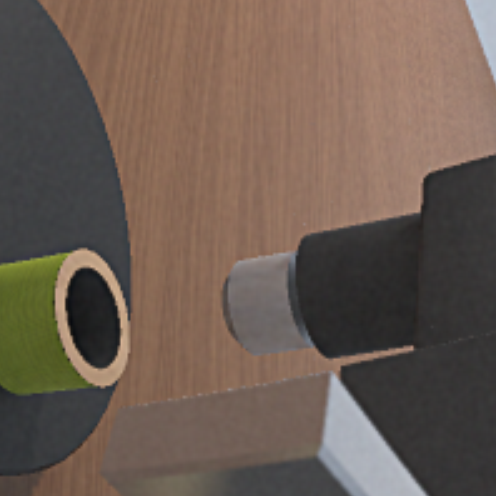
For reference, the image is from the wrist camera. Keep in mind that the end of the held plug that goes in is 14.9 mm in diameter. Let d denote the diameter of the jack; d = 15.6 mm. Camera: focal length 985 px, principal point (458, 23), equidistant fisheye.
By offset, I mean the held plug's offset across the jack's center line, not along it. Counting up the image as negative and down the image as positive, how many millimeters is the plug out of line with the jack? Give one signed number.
+2.3 mm
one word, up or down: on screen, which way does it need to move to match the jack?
up
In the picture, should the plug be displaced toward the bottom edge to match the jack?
No
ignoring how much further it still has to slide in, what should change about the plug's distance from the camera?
make it closer
